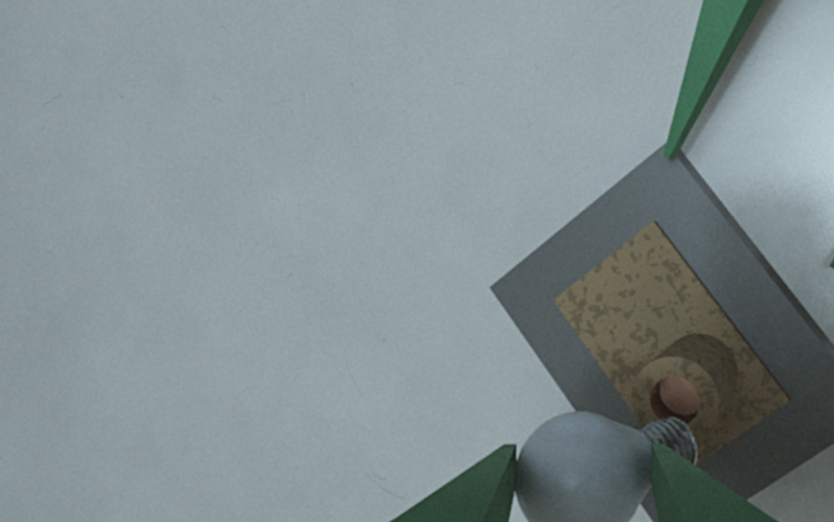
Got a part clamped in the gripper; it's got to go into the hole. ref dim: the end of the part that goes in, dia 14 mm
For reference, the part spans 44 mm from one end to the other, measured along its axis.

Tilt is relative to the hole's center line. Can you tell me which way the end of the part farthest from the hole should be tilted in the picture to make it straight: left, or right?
Right
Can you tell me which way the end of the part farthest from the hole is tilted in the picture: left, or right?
Left
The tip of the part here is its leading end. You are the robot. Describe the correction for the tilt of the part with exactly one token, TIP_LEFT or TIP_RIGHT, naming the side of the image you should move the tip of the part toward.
TIP_LEFT
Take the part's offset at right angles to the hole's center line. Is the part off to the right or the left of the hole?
It's off to the right.
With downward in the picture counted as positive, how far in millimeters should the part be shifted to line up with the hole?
+3 mm
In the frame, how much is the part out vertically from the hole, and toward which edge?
3 mm, toward the top edge
